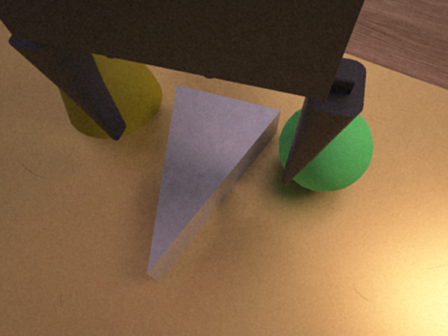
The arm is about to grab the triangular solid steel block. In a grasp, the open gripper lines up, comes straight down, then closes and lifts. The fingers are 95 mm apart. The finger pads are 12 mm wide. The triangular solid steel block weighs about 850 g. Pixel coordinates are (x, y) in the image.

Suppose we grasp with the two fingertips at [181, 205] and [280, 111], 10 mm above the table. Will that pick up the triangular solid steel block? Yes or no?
No
